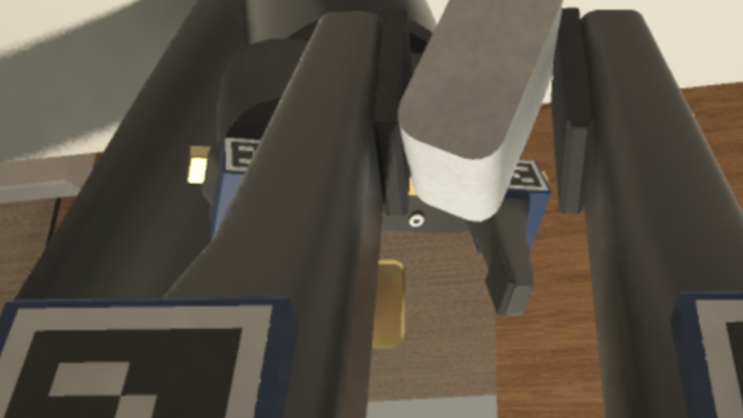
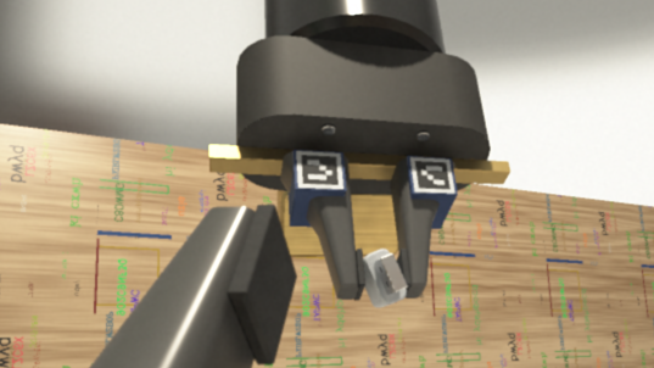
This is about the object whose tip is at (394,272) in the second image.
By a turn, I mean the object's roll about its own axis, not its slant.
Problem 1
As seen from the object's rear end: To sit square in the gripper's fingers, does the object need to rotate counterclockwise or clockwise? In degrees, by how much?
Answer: Counterclockwise, 22°
